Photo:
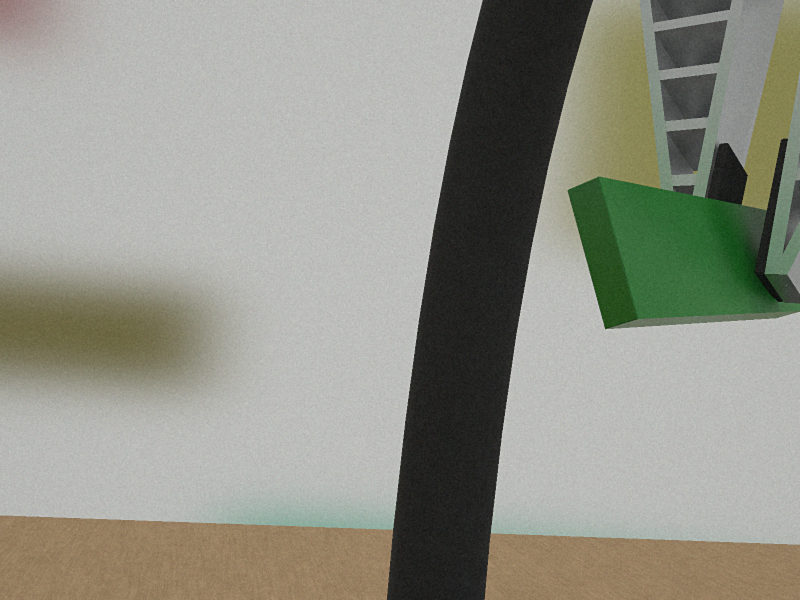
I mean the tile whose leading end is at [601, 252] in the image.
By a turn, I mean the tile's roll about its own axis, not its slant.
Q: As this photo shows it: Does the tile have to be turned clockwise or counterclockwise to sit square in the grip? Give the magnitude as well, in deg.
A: clockwise, 19°

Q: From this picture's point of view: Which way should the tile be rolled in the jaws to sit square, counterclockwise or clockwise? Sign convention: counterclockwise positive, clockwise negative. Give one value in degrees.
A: -19

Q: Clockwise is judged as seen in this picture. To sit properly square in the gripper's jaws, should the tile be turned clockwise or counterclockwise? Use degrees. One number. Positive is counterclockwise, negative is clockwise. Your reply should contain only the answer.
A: -19

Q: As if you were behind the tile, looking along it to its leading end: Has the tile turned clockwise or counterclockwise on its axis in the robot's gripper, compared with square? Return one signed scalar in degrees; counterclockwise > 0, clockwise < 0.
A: -19
